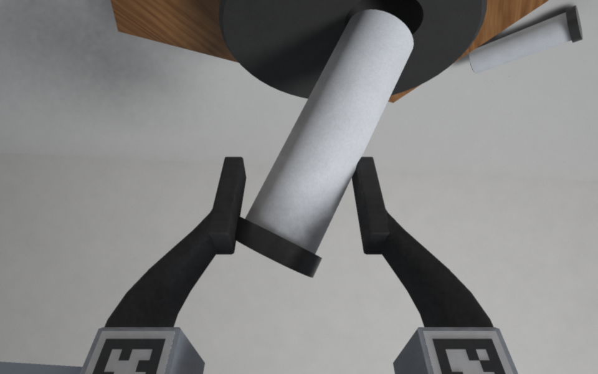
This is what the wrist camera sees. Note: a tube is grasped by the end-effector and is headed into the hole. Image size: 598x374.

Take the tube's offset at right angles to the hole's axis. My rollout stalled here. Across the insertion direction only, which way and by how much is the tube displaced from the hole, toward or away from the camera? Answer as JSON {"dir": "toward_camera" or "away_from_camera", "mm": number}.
{"dir": "away_from_camera", "mm": 1}
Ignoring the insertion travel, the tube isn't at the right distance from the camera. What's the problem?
It's too far from the camera.
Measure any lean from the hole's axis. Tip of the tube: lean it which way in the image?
Left
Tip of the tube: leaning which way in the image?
Right
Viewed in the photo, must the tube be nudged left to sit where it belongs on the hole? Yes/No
No
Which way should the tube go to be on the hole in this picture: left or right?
right
